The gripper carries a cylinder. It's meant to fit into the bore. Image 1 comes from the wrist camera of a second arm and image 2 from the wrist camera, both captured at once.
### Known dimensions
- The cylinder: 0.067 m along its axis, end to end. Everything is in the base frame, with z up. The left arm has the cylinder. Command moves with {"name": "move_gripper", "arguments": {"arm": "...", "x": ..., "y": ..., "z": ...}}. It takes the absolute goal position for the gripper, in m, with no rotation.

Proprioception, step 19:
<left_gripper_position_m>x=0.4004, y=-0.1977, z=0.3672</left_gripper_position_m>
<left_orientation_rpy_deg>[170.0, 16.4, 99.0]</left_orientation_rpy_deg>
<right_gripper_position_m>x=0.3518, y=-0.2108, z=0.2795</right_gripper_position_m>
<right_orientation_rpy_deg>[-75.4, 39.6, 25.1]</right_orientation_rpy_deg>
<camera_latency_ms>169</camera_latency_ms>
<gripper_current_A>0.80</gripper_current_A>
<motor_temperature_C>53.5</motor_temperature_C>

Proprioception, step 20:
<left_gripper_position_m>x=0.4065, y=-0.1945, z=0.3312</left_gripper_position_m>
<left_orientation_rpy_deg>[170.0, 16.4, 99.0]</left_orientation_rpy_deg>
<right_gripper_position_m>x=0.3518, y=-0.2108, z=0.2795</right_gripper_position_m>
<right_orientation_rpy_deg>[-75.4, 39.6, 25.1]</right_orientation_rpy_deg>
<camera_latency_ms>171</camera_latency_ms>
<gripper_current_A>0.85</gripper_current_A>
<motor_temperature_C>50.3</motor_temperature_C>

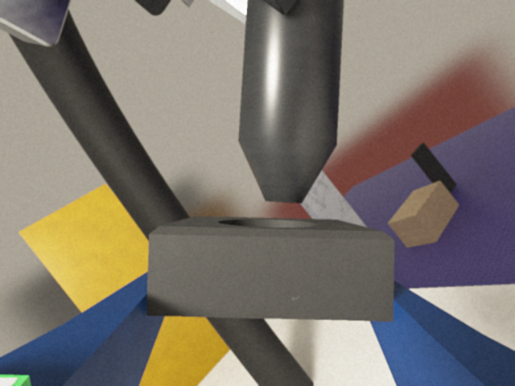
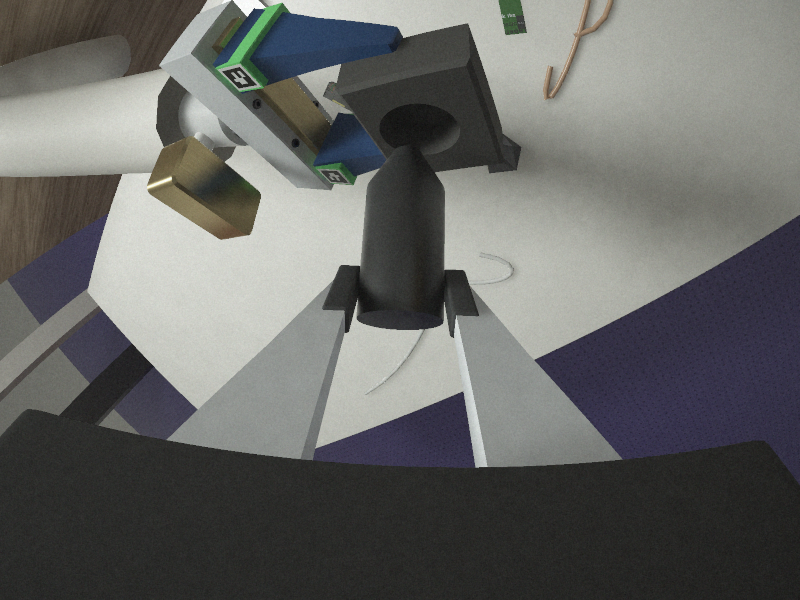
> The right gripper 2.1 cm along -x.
{"name": "move_gripper", "arguments": {"arm": "right", "x": 0.3308, "y": -0.2108, "z": 0.2795}}
